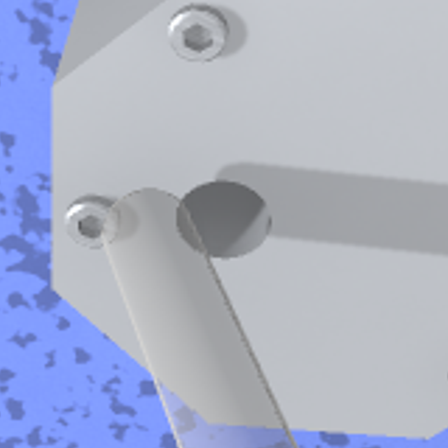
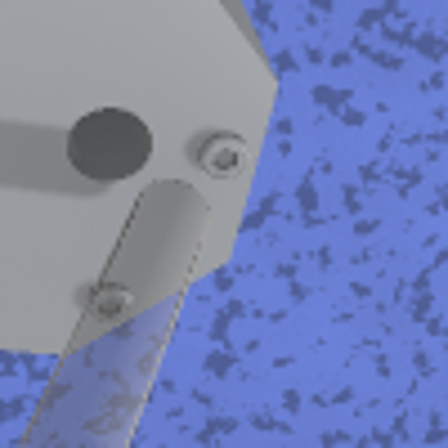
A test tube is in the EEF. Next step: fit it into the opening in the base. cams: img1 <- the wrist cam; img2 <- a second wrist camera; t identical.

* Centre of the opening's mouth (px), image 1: [223, 220]
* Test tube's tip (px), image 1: [143, 223]
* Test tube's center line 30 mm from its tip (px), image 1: [216, 397]
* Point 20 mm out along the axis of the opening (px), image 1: [211, 331]
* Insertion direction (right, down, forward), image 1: [-0.02, -0.52, 0.85]
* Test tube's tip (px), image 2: [175, 209]
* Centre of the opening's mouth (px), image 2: [109, 145]
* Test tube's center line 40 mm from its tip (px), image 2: [88, 413]
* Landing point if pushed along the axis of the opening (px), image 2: [168, 178]
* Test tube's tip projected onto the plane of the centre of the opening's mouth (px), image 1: [150, 185]

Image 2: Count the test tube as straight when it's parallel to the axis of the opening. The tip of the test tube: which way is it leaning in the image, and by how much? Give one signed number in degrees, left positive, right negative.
-18.8°

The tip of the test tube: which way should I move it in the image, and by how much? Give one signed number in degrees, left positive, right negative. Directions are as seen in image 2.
18.8°

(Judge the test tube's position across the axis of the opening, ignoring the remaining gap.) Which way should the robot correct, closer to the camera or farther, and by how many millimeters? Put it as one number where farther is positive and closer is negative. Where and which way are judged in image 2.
-6.7 mm

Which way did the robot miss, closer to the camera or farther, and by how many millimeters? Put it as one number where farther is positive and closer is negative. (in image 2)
+6.7 mm

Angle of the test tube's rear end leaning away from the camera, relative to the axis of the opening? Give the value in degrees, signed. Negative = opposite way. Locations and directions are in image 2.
-4.6

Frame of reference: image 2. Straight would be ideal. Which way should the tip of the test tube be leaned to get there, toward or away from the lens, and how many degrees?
Toward the lens, 4.6°

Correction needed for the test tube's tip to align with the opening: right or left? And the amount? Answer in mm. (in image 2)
Left, 6.7 mm

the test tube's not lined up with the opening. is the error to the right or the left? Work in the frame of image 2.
to the right
